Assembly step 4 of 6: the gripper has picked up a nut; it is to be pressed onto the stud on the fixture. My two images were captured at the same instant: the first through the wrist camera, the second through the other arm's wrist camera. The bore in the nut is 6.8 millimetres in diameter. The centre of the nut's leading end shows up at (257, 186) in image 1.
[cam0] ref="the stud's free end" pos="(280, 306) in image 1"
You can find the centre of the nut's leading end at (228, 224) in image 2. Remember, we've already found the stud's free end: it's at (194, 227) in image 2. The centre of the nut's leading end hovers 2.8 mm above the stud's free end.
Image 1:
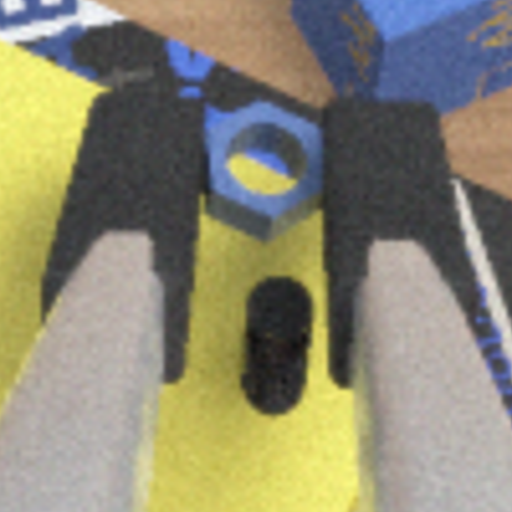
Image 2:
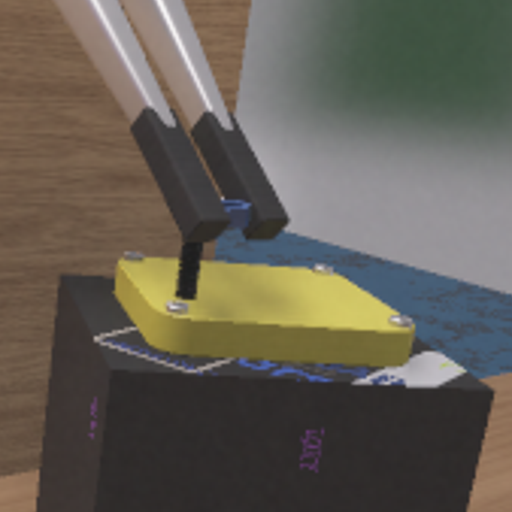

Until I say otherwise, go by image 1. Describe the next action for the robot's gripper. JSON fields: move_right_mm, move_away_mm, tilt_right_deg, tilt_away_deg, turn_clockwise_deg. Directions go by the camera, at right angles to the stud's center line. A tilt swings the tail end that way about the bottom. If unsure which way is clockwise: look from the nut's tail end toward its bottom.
{"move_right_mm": 2.6, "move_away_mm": -9.6, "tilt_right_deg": -7, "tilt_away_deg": -1, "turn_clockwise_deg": 0}
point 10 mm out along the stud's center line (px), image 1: (284, 255)
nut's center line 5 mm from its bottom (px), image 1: (266, 158)
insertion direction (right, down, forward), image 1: [-0.03, 0.53, 0.84]
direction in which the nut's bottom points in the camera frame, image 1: [-0.15, 0.54, 0.83]
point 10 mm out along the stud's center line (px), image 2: (200, 189)
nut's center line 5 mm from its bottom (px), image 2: (229, 205)
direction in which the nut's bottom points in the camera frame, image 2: [-0.01, 0.92, 0.39]
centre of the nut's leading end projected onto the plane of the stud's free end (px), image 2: (226, 235)
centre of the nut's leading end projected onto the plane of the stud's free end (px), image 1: (257, 201)

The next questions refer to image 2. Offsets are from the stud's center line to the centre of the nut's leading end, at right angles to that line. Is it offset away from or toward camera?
Toward

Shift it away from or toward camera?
Away
